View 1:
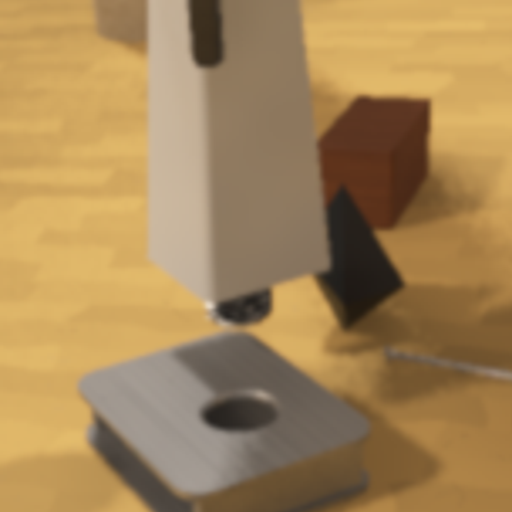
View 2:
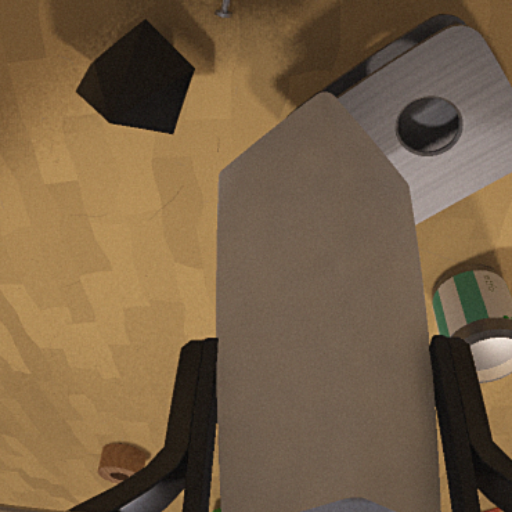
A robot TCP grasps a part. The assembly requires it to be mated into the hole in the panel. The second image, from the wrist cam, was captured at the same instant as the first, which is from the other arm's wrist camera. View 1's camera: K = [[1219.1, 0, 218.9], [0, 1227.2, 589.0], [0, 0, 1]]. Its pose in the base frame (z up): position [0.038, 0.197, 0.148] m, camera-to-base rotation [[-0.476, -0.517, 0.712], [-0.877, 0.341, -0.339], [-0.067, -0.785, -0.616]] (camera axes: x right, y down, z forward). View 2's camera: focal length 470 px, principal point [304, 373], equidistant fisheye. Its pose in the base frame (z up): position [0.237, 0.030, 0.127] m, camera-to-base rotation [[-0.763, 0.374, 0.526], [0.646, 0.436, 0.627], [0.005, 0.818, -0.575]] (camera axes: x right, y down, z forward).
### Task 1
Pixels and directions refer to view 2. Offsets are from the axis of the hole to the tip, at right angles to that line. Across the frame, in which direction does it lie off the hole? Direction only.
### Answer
left

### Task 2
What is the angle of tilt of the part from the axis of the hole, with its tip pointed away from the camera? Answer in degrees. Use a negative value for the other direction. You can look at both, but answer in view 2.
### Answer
0

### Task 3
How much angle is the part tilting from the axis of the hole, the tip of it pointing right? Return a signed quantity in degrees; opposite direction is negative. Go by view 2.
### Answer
-1
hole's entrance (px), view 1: [240, 410]
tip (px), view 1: [239, 313]
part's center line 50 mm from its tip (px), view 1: [228, 90]
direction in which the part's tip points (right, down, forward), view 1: [0.06, 0.78, 0.63]
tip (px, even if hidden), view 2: [313, 154]
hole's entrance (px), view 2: [429, 127]
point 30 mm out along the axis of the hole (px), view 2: [459, 187]
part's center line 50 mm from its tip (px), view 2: [323, 298]
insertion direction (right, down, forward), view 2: [-0.01, -0.82, 0.57]
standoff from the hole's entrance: 8 mm
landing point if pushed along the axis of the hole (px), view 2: [313, 140]
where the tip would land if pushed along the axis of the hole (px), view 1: [241, 346]
